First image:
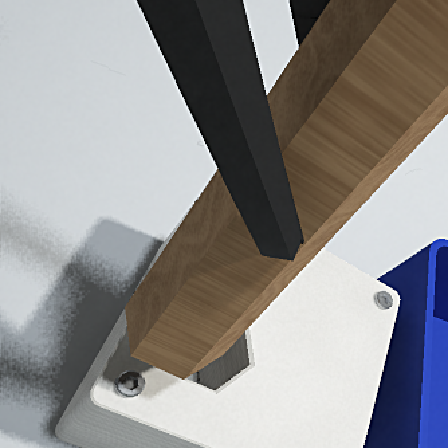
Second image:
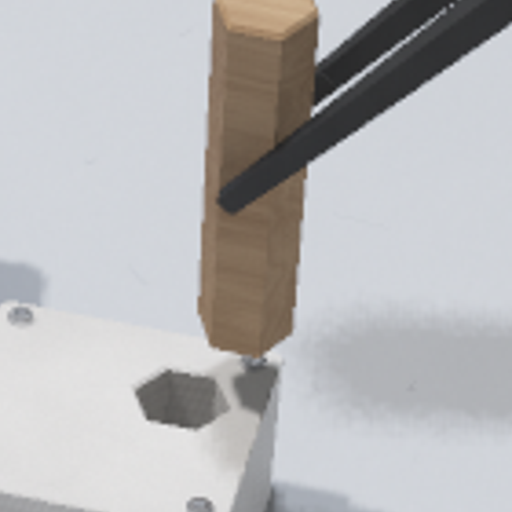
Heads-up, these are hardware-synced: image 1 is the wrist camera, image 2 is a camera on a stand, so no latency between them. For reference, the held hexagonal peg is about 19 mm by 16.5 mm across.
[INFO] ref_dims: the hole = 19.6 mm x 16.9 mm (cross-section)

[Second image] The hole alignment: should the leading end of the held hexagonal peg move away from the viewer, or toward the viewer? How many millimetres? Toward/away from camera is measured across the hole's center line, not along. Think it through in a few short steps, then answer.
The second image: leading end at x=245, y=325, hole at x=182, y=396
The first image: leading end at x=174, y=334, hole at x=210, y=344
Let g be the gap along the axis, d the offset away from the second image's camera, and s the offset to the right in the second image
s ≈ 10.9 mm
In the second image it looks 14.8 mm out along the axis: 0.78 g + 0.63 d - 0.01 s = 14.8
In the first image it looks -3.5 mm out along the axis: 0.44 g - 0.74 d - 0.52 s = -3.5
Solving: g = 14.5 mm, d = 5.7 mm
Final answer: Toward, 5.7 mm
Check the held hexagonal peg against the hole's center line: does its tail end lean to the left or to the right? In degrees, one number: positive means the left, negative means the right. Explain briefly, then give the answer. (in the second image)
Leading end at x=245, y=325
50 mm back along its center line: x=257, y=146
If it were straight, that would be at x=263, y=110
The difference has a component of 4.4 px to the left
At about 5.49 px/mm, that's 4.4 / 5.49 = 0.8 mm
Its tail end leans asin(0.8 / 50) = 1° that way, so its leading end points to the right
Final answer: 1
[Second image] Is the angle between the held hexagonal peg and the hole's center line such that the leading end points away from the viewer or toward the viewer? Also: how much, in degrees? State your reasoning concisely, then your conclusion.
Leading end at x=245, y=325
50 mm back along its center line: x=257, y=146
If it were straight, that would be at x=263, y=110
The difference has a component of 31.4 px toward the viewer
At about 3.05 px/mm, that's 31.4 / 3.05 = 10.3 mm
Its tail end leans asin(10.3 / 50) = 12° that way, so its leading end points away from the viewer
Final answer: Away, 12 degrees
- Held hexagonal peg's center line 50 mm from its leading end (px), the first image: x=315, y=157
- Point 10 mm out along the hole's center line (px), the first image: x=228, y=330
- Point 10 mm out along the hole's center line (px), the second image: x=185, y=356
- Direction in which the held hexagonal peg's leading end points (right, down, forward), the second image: [0.03, 0.66, 0.75]
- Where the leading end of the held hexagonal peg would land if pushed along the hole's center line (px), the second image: x=239, y=383
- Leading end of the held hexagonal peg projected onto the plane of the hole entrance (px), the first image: x=150, y=356
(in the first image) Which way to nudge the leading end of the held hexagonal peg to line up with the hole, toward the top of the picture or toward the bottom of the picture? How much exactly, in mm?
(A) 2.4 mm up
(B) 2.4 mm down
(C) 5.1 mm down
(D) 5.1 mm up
D
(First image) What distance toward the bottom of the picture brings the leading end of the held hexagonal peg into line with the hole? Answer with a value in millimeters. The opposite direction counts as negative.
-5.1
